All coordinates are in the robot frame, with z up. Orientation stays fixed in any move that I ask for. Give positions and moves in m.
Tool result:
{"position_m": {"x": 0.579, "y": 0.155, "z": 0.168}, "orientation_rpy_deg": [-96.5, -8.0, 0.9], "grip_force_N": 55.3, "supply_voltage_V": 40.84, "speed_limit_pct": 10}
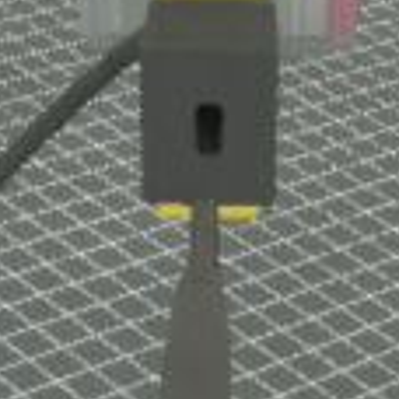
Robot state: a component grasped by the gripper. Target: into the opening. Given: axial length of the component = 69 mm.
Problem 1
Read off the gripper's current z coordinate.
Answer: 0.168
